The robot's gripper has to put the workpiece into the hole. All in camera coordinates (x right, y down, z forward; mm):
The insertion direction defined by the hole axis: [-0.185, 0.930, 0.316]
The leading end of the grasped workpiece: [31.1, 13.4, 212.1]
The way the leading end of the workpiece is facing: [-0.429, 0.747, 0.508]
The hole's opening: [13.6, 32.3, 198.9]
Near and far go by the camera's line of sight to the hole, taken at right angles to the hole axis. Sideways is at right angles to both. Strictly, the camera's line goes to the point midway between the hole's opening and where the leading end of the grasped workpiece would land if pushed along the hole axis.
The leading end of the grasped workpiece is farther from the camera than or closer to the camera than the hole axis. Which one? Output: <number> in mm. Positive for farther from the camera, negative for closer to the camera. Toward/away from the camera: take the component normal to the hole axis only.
+21.1

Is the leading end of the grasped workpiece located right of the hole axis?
Yes

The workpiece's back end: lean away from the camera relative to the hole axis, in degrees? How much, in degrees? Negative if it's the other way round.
-11

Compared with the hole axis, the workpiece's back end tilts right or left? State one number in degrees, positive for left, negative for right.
-18
